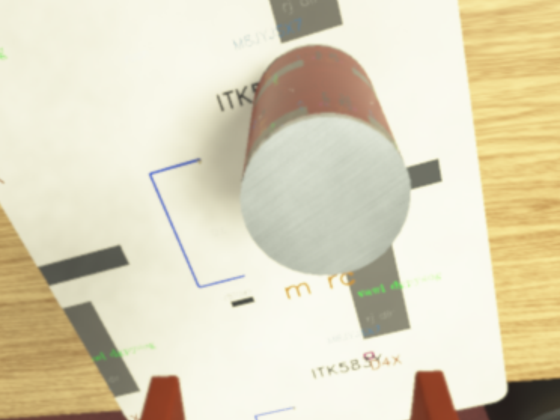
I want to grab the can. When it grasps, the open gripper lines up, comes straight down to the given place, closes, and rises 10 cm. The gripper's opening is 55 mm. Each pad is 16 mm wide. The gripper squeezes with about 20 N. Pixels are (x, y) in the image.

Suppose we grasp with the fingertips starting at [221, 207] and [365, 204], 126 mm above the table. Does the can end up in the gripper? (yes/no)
no
